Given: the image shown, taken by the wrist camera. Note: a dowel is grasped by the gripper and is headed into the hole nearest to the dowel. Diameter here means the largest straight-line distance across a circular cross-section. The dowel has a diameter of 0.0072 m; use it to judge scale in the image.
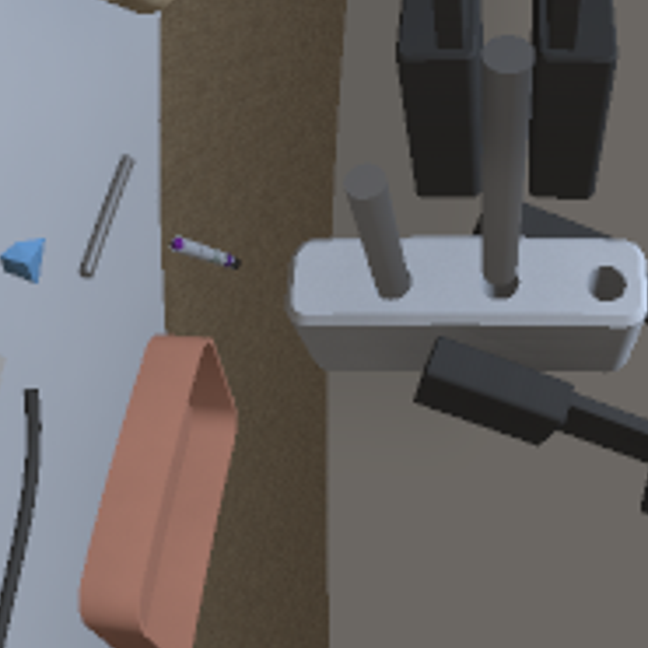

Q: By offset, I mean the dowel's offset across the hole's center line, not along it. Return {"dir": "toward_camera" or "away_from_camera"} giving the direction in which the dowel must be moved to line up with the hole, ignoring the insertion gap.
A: {"dir": "toward_camera"}
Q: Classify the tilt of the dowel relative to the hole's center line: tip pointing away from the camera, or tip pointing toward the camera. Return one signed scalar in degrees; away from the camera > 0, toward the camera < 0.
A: 0
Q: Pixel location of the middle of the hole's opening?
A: [499, 281]
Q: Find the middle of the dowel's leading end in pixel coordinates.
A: [499, 270]
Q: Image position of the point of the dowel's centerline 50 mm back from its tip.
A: [505, 127]
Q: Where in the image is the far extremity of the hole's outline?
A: [499, 263]
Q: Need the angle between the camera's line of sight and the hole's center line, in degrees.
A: 26 degrees
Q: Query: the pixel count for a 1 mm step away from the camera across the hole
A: 4.3
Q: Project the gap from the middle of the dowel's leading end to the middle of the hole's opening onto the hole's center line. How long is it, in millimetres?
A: 3 mm
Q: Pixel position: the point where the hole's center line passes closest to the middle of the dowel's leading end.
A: [499, 275]
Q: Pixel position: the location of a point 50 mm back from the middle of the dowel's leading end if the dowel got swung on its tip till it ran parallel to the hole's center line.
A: [499, 127]
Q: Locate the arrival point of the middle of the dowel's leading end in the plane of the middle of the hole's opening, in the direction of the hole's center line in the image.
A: [499, 276]
